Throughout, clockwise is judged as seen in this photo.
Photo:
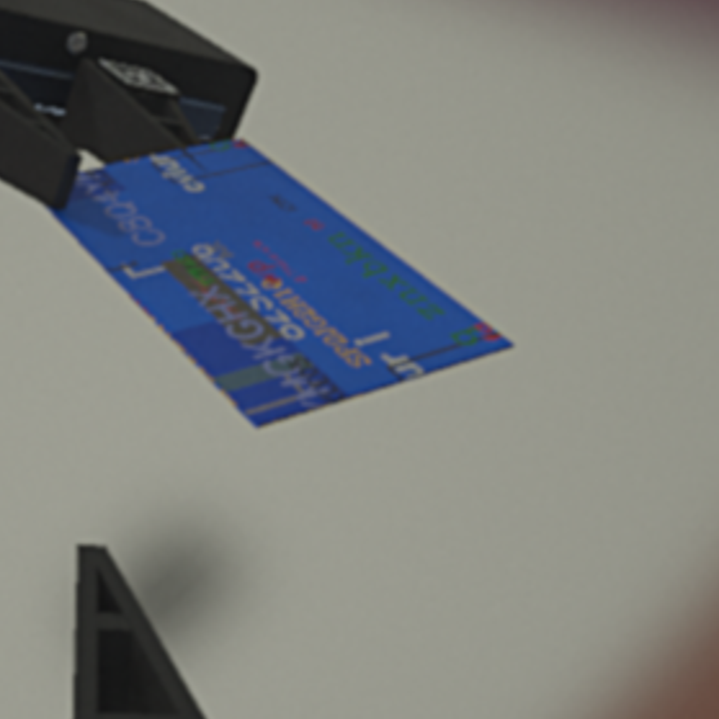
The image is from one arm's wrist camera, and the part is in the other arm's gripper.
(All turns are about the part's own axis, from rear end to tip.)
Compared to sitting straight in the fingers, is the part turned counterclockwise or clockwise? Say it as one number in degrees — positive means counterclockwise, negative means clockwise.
19
